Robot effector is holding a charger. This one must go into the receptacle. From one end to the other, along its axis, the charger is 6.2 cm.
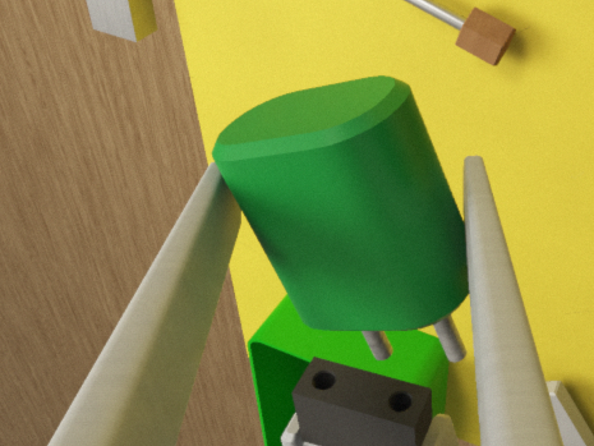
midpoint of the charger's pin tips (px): [420, 355]
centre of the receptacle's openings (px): [361, 390]
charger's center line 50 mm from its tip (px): [330, 165]
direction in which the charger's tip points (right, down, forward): [0.32, 0.85, 0.42]
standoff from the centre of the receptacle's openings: 10.3 mm
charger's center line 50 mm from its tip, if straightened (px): [411, 175]
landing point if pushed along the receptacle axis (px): [421, 385]
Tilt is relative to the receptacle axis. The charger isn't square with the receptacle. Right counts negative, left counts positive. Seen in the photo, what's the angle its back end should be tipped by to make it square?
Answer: -17°
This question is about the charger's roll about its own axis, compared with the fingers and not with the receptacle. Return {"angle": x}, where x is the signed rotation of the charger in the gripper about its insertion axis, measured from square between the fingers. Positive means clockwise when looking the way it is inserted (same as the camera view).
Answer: {"angle": 24}
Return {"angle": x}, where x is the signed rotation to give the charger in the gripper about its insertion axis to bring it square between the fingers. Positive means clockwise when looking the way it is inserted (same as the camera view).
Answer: {"angle": -24}
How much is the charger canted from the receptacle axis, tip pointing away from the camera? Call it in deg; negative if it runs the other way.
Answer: -12
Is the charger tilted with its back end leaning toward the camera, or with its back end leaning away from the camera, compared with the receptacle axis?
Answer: away
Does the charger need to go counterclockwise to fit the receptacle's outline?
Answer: Yes
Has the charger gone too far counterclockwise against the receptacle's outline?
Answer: No
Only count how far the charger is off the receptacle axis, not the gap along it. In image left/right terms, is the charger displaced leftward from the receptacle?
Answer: No
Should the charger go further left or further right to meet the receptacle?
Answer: left
